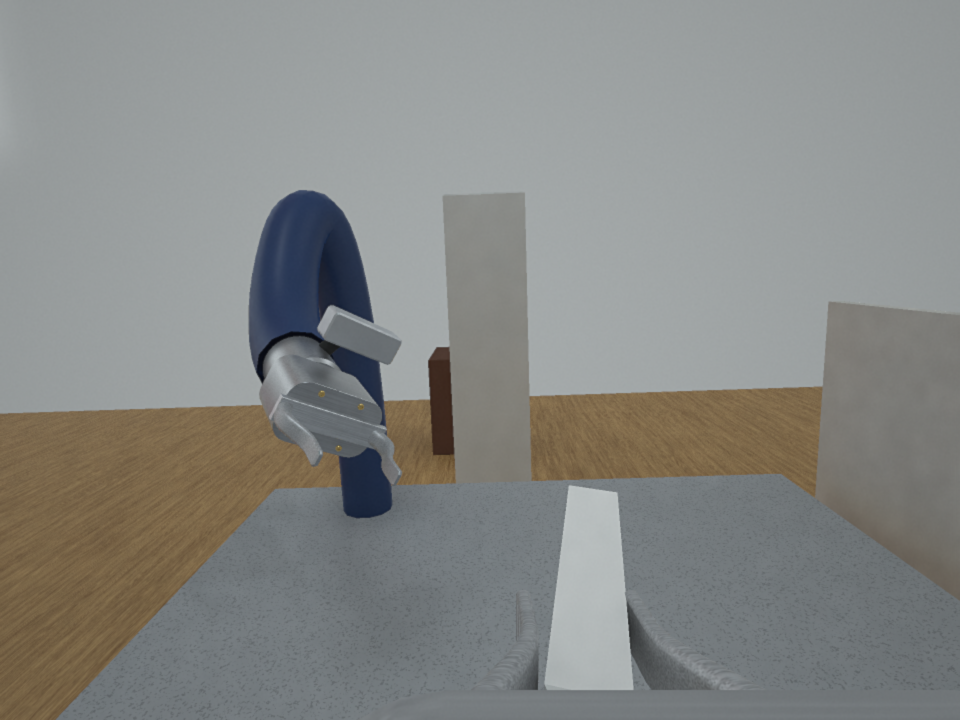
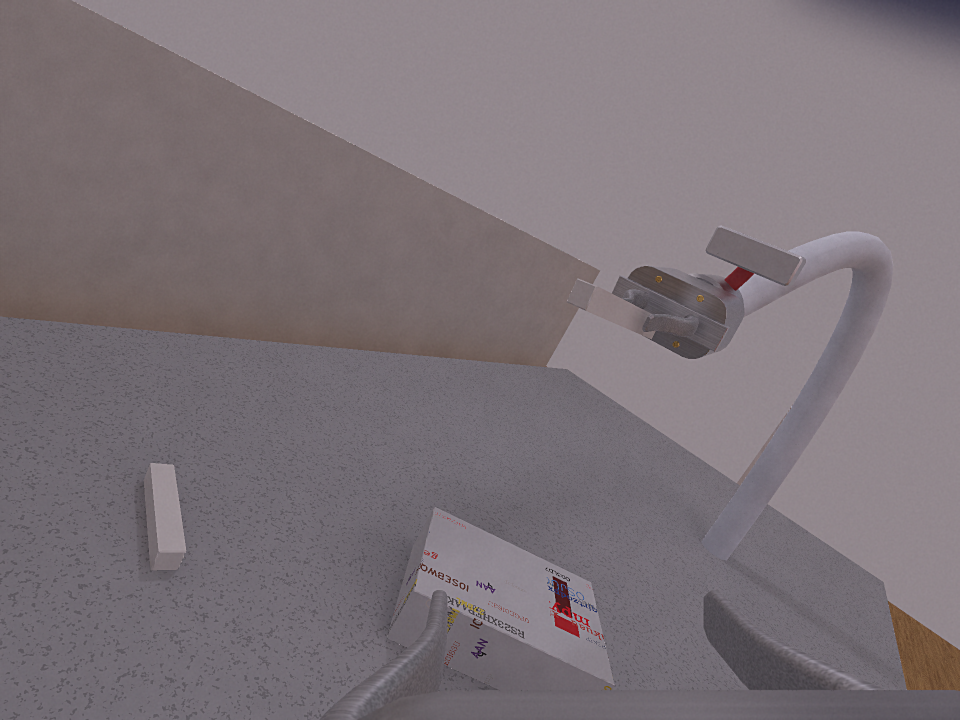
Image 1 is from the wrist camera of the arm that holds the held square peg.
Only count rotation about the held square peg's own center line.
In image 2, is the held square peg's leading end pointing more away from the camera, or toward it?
Toward

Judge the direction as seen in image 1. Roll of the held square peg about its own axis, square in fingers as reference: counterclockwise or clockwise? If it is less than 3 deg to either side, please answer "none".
Clockwise

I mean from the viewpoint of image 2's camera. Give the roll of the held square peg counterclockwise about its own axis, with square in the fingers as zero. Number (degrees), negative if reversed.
4

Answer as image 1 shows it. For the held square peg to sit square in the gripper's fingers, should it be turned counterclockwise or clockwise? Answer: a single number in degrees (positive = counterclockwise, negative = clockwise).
4
